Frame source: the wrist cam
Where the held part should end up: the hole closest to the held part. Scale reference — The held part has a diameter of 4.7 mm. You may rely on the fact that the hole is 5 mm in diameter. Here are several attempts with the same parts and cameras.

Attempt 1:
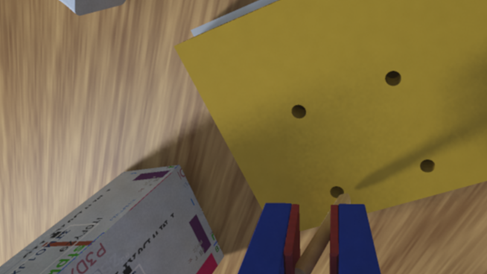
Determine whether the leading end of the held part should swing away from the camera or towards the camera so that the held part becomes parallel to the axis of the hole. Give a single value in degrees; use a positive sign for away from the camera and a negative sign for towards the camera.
3
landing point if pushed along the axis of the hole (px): [347, 192]

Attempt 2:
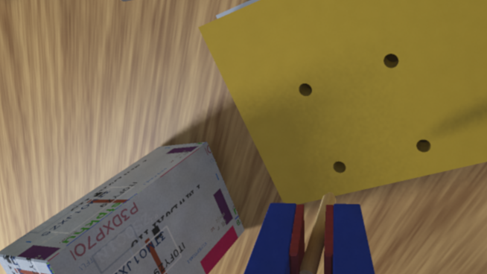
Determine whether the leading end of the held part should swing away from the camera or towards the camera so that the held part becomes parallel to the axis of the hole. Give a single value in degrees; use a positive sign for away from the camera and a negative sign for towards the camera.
-2
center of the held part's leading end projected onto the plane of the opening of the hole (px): [338, 174]

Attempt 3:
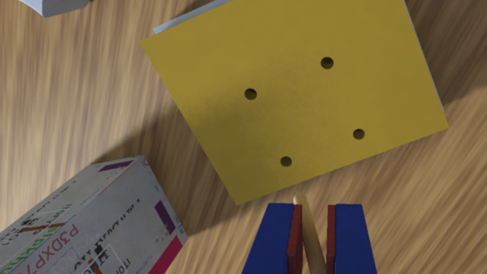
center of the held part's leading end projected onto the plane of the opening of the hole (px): [304, 155]

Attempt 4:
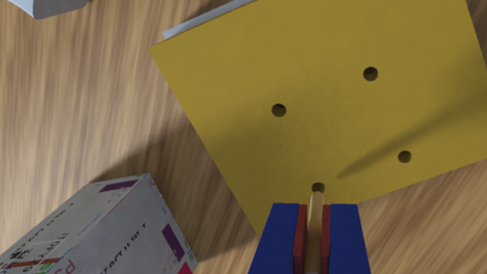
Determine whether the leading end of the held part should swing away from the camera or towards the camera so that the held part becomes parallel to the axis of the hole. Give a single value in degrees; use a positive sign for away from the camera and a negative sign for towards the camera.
0
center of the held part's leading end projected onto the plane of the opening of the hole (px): [318, 188]
